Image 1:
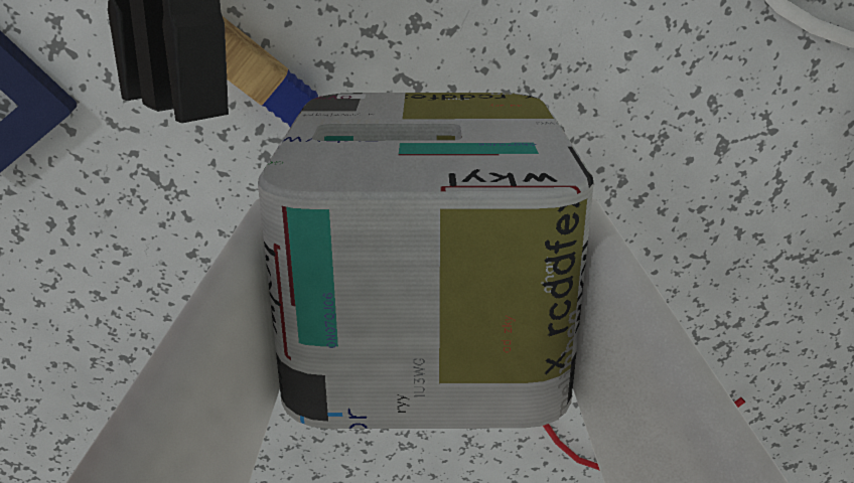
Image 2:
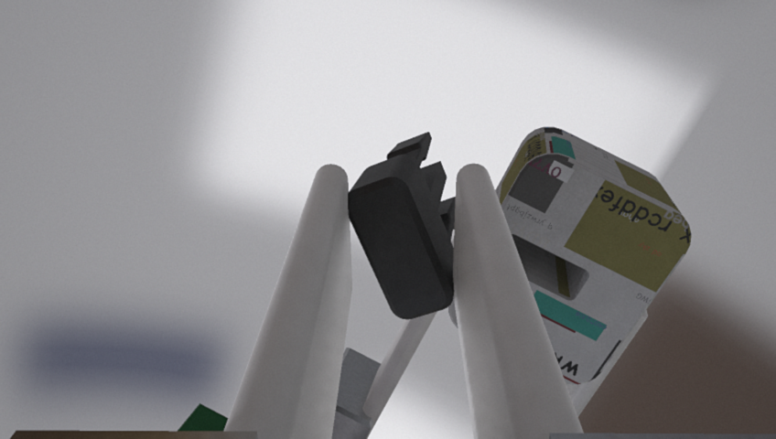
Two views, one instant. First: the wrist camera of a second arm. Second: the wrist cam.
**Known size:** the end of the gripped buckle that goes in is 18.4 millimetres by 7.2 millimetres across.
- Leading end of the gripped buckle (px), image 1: (173, 106)
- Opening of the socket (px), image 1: (388, 131)
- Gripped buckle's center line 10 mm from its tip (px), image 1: (165, 32)
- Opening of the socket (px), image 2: (541, 267)
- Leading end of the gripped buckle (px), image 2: (427, 174)
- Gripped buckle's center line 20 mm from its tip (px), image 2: (416, 205)
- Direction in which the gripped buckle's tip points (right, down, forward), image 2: [0.16, -0.35, 0.92]
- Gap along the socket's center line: 2 mm
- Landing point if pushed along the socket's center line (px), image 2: (429, 172)
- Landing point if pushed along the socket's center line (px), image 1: (175, 117)

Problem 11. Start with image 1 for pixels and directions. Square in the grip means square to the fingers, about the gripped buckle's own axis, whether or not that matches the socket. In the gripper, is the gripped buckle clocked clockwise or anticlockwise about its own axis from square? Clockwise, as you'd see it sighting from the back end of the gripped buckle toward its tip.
Anticlockwise

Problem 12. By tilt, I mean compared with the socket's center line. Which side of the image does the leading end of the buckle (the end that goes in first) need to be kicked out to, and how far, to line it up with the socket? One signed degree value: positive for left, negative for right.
-3°

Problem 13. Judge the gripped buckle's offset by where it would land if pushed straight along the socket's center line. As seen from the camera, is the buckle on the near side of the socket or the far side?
far

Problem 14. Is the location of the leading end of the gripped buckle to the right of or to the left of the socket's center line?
Left

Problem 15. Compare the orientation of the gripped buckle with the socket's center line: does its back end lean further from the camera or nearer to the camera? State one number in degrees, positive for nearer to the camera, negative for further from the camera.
1

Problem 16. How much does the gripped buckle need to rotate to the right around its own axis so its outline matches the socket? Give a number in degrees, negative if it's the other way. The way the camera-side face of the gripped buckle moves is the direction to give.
43

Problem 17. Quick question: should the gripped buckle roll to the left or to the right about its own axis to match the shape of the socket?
Right
